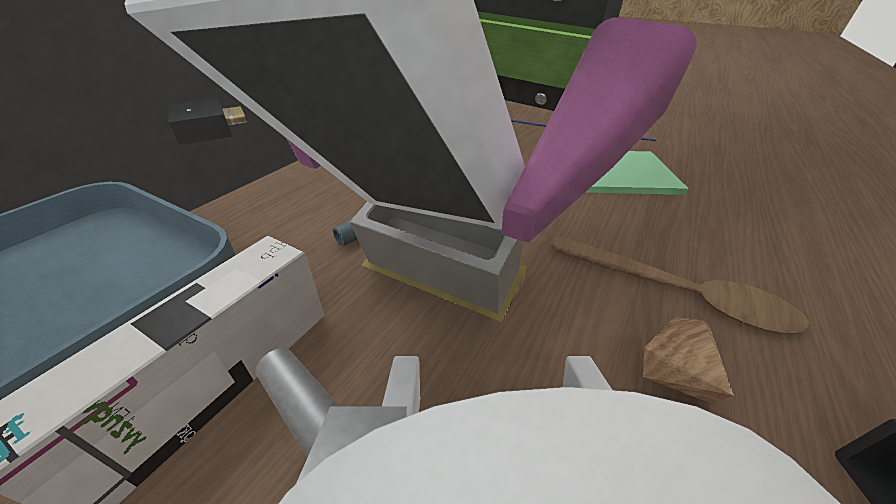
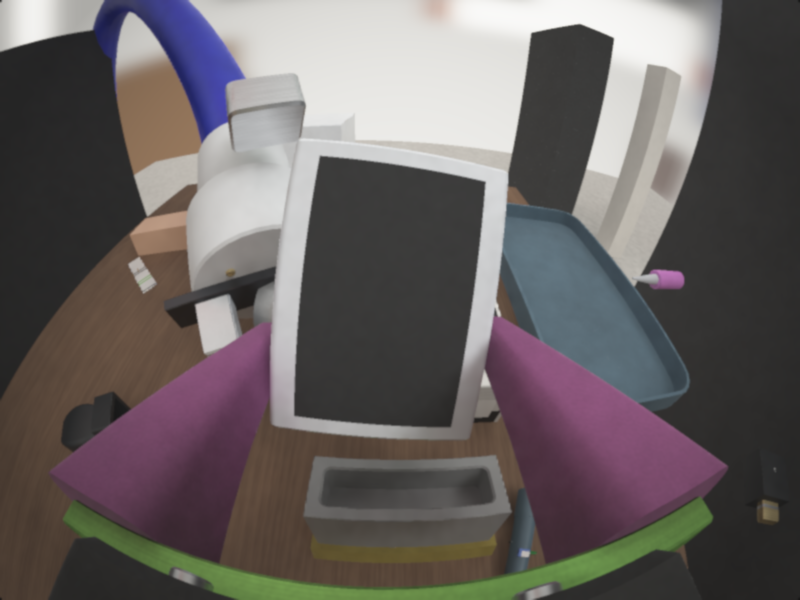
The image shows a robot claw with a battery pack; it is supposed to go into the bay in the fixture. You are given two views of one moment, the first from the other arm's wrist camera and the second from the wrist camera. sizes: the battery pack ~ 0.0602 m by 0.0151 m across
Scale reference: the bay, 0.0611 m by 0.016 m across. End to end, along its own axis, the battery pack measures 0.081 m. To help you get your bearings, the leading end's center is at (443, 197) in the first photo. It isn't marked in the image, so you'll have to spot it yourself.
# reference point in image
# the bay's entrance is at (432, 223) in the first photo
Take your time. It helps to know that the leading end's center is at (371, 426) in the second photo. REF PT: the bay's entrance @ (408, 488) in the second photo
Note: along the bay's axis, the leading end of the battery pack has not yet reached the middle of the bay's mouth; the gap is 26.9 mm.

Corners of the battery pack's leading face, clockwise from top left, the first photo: (382, 170), (531, 191), (519, 230), (370, 202)
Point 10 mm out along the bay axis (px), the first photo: (429, 207)
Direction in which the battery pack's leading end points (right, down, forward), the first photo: [0.35, 0.31, 0.88]
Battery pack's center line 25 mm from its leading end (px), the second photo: (379, 350)
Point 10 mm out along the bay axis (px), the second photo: (410, 475)
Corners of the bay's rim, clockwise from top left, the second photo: (325, 467), (486, 466), (495, 501), (319, 504)
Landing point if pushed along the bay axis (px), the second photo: (373, 471)
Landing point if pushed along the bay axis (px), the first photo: (451, 245)
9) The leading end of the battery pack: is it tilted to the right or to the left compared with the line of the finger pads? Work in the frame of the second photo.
Left
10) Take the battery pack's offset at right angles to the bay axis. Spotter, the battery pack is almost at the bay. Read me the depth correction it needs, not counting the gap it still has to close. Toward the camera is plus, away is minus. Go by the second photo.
+7.1 mm
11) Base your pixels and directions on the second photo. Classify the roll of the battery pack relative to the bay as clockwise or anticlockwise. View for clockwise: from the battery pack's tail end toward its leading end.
Anticlockwise
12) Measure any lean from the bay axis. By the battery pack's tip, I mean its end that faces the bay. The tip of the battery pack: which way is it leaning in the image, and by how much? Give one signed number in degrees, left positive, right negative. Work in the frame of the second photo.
4.6°
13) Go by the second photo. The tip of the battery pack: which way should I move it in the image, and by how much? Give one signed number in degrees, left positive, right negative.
-4.6°
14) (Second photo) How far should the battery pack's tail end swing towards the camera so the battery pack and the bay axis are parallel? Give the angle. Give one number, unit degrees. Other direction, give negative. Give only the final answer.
22.5
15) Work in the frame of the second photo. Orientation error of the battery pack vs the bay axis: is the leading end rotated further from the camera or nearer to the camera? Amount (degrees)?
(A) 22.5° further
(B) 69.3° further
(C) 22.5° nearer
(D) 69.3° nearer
C
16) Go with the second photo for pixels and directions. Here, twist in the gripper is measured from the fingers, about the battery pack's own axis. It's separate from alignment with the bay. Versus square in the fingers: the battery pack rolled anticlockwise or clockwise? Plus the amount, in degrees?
Anticlockwise, 5.6°
